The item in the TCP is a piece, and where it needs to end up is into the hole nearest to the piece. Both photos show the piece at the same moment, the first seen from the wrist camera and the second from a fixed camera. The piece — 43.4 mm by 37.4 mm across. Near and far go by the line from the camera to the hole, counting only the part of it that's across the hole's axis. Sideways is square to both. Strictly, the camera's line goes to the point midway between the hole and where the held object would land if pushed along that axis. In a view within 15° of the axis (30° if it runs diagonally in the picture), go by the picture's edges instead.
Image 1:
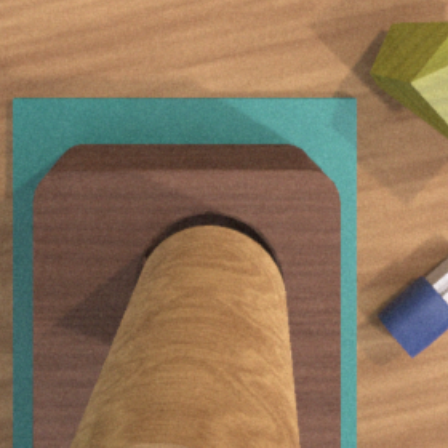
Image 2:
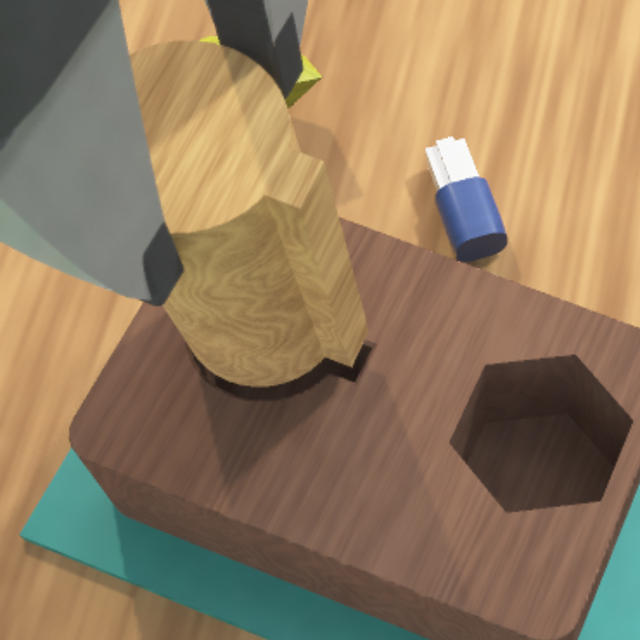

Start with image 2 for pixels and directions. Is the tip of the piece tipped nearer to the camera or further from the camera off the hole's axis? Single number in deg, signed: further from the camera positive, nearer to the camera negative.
6
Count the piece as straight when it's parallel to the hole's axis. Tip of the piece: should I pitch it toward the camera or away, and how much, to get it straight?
Toward, 6°
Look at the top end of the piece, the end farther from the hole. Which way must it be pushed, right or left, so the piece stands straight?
Right
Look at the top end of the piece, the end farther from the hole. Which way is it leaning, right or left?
Left
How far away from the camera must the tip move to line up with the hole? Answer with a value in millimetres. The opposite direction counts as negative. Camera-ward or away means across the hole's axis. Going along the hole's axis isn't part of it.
0
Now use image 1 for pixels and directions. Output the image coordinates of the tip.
(211, 298)
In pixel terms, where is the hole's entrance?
(209, 286)
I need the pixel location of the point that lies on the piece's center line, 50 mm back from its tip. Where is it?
(192, 423)
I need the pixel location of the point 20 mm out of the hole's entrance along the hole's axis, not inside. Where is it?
(213, 319)
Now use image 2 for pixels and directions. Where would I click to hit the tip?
(263, 310)
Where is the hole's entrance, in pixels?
(268, 327)
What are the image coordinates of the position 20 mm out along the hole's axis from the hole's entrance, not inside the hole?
(255, 285)
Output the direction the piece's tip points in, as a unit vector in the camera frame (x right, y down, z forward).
[-0.04, 0.29, 0.96]
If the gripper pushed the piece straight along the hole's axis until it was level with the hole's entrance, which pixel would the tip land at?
(268, 326)
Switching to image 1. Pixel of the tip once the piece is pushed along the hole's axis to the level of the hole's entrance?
(209, 286)
